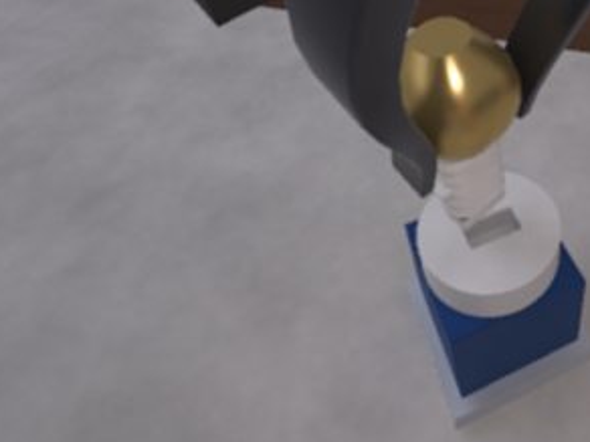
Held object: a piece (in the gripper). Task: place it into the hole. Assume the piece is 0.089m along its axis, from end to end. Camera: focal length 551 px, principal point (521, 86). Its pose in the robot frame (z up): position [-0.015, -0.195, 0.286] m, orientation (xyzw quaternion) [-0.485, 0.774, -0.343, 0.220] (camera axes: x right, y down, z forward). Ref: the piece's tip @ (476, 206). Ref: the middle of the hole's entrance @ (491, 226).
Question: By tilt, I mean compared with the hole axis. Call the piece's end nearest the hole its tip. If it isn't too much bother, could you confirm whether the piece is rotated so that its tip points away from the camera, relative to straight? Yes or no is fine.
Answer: Yes
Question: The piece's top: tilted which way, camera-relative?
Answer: Toward the camera.
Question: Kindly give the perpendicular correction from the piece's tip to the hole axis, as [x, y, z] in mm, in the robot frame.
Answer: [-4.4, -4.1, 0.0]
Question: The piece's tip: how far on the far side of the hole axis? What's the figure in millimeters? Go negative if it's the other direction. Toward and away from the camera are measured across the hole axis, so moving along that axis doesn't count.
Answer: 3
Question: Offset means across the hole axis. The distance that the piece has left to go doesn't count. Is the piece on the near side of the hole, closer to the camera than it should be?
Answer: No
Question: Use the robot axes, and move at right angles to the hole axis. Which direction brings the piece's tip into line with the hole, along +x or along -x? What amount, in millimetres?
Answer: -x, 4 mm
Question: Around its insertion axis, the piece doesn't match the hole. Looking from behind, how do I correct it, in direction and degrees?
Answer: Clockwise by 20.1°
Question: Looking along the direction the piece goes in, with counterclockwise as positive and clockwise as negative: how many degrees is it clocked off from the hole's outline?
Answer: 20.1°
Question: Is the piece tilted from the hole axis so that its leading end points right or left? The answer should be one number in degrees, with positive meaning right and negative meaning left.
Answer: 3.5
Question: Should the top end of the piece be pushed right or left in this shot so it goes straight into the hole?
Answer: Right.
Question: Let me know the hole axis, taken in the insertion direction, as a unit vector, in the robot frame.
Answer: [0.00, 0.00, -1.00]
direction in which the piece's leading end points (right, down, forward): [0.06, 0.71, 0.70]
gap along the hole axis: 11 mm
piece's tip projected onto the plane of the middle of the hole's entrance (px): (478, 222)
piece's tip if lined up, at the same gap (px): (490, 210)
